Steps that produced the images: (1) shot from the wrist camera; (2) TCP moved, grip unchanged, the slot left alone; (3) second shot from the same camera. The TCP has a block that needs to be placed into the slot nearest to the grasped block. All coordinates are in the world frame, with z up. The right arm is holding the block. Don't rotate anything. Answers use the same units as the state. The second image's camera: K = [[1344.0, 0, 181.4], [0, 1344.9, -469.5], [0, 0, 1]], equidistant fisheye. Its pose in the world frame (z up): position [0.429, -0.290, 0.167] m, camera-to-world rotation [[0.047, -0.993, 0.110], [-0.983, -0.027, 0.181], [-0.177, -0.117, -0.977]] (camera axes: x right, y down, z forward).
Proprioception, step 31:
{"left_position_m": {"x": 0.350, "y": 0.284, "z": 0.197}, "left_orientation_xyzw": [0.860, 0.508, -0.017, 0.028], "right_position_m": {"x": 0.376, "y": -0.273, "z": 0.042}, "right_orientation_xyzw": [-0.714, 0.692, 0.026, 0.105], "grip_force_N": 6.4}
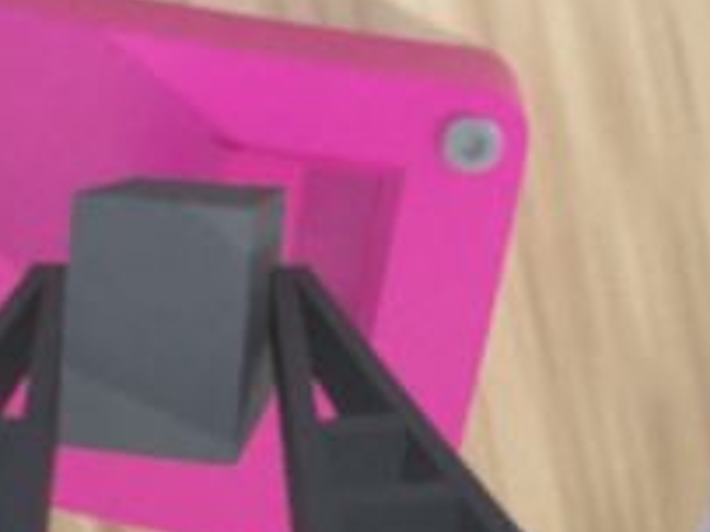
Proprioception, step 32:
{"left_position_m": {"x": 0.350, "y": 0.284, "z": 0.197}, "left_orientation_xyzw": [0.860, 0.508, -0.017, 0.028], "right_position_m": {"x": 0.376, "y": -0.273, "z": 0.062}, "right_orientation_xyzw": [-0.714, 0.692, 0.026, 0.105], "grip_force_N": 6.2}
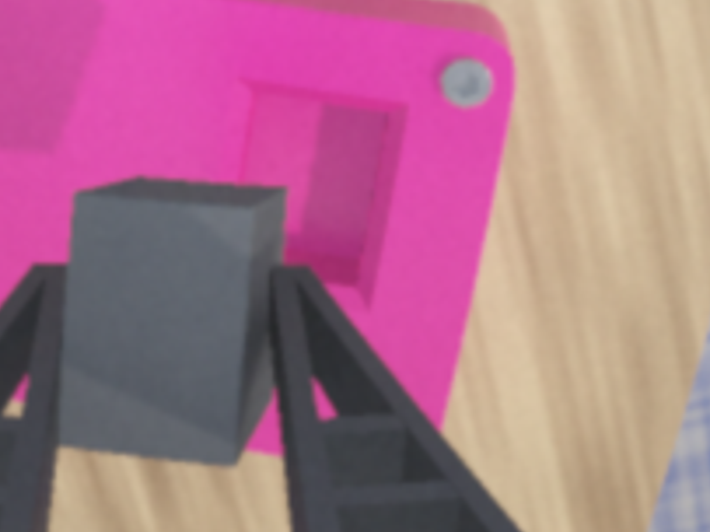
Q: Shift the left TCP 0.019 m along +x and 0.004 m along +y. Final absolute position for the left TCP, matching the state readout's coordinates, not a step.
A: {"x": 0.369, "y": 0.288, "z": 0.197}
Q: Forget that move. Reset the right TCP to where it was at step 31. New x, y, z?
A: {"x": 0.376, "y": -0.273, "z": 0.042}
